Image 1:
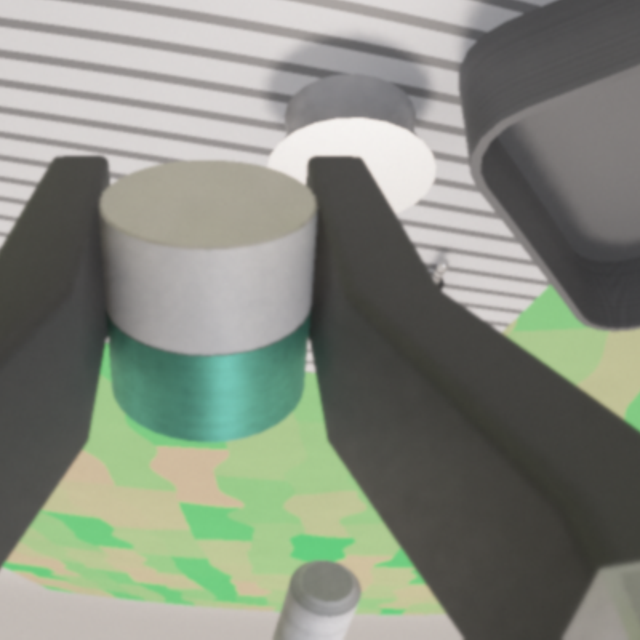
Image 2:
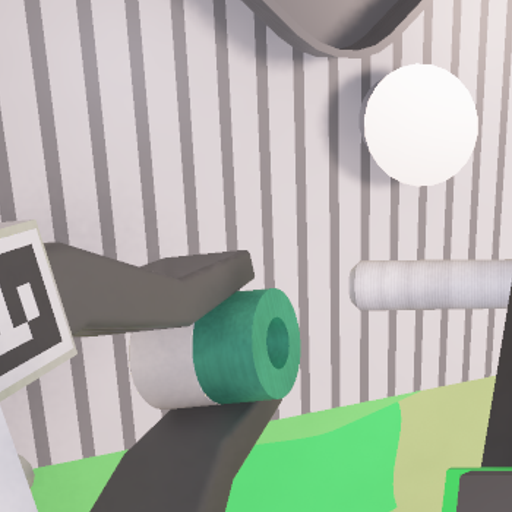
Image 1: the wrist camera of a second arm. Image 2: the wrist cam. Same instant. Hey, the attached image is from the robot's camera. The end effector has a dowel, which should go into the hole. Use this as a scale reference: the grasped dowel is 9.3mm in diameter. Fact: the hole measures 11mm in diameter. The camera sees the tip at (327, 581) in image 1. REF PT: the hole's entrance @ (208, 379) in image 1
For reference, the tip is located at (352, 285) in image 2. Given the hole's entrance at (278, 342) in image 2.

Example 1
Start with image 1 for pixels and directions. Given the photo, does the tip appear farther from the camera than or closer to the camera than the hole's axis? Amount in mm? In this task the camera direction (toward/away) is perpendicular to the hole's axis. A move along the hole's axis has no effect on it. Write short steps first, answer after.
Image 1: tip at (327, 581), hole at (208, 379)
Image 2: tip at (352, 285), hole at (278, 342)
Let g be the gap along the axis, d the offset away from image 1's camera, and s the offset to the right in image 1
s ≈ 16.4 mm
In image 1 it looks 26.1 mm out along the axis: 0.8 g - 0.59 d + 0.06 s = 26.1
In image 2 it looks 13.1 mm out along the axis: 0.92 g + 0.36 d - 0.18 s = 13.1
Solving: g = 22.3 mm, d = -12.4 mm
Answer: closer, 12.4 mm
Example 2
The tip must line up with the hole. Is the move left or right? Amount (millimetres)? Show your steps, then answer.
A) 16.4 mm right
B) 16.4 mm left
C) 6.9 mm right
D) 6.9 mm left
Tip at (327, 581), hole at (208, 379)
Gap along the axis ≈ 22.2 mm
Pushed straight in, it lands at (347, 453)
Its miss has a component of 143.3 px right
Scale that way ≈ 8.75 px/mm
Offset = 143.3 / 8.75 = 16.4 mm
Answer: B
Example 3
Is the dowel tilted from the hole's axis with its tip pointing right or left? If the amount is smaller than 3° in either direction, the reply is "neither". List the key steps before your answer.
Tip at (327, 581)
10 mm back along its center line: (312, 623)
If it were straight, that would be at (320, 626)
The difference has a component of 7.7 px left
At about 7.44 px/mm, that's 7.7 / 7.44 = 1.0 mm
Its rear end leans asin(1.0 / 10) = 6° that way, so its tip points right
Answer: right
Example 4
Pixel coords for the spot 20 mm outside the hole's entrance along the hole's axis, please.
(208, 495)
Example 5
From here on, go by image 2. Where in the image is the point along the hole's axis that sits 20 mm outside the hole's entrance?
(372, 334)
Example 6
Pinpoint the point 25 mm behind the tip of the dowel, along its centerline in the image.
(488, 284)
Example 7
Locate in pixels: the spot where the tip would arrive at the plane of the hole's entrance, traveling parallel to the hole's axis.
(232, 296)
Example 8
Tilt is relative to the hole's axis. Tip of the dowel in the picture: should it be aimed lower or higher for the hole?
lower
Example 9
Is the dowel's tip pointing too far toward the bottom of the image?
No
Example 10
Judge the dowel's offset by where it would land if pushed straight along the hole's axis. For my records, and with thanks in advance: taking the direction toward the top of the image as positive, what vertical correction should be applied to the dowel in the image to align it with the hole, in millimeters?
-9.9 mm
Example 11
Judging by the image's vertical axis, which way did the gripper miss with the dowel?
Up
